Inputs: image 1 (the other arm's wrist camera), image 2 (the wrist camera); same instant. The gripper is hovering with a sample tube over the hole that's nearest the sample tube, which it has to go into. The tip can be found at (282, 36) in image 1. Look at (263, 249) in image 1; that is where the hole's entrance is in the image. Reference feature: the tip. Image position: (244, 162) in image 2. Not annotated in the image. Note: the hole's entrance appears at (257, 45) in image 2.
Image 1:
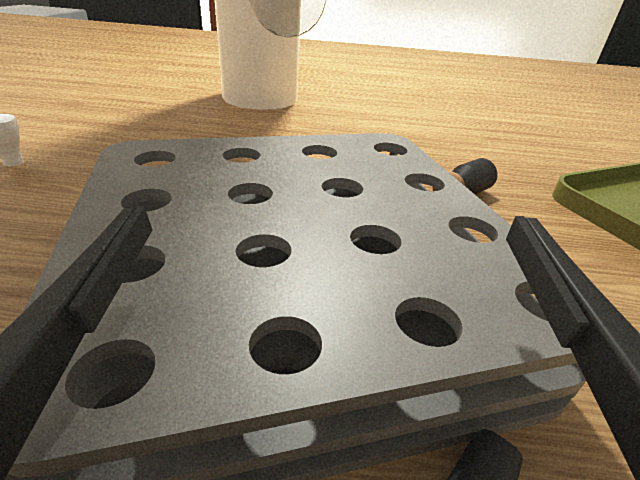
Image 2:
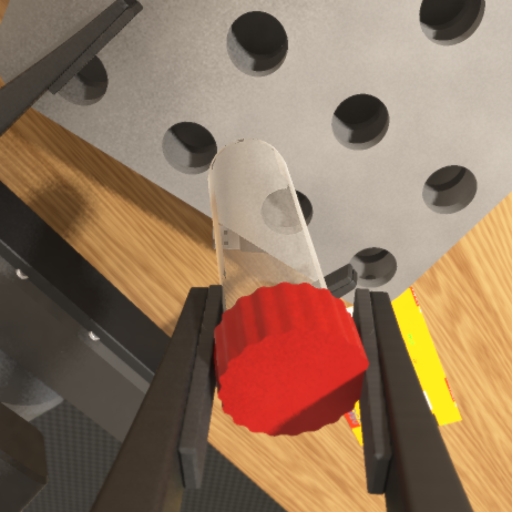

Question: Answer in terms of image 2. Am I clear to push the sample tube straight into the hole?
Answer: No. Tilt the sample tube's back end 10° left, pivoting on its tip. Shift the sample tube 2.0 mm left and 7.2 mm to the near side. Then slide it straight in.
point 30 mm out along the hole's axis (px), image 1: (261, 169)
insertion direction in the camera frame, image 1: [-0.06, 0.82, 0.57]
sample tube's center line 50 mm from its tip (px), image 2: (274, 294)
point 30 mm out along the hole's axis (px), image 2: (251, 77)
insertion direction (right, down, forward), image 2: [0.03, -0.65, 0.76]
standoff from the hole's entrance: 66.7 mm
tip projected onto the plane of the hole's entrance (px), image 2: (259, 70)
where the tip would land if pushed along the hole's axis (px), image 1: (280, 258)
